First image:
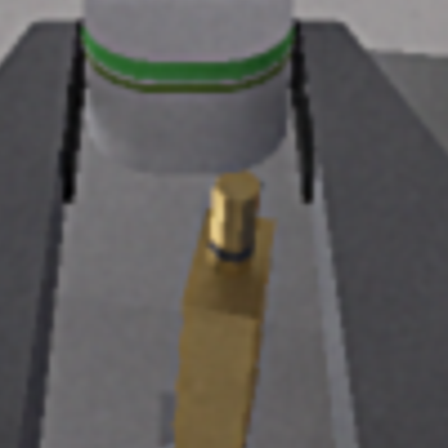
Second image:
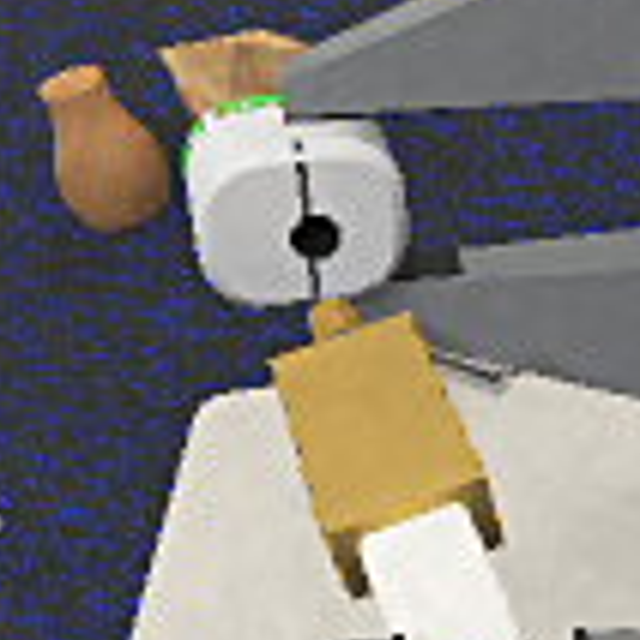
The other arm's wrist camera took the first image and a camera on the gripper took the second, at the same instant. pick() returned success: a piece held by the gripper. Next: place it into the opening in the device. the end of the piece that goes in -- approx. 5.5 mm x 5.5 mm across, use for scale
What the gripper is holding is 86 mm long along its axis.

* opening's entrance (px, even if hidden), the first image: (197, 113)
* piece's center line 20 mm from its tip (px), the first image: (227, 298)
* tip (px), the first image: (238, 184)
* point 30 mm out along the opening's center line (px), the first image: (196, 287)
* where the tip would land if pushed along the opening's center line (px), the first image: (240, 113)
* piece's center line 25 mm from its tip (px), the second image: (372, 422)
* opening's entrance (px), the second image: (316, 238)
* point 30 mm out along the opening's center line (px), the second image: (353, 362)
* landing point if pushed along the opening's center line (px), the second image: (319, 273)
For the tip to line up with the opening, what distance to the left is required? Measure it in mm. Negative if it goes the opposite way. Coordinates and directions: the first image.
5.0
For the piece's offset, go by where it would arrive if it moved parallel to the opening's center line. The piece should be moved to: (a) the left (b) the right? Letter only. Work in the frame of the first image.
a
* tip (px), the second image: (332, 318)
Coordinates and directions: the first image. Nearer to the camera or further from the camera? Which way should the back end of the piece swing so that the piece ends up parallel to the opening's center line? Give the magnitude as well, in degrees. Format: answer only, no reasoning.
2.1 degrees further
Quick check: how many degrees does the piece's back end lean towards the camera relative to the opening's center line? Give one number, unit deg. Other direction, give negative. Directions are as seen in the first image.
2.1
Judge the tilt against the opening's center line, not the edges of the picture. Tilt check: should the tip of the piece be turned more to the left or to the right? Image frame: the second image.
right
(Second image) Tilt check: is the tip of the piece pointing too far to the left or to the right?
left
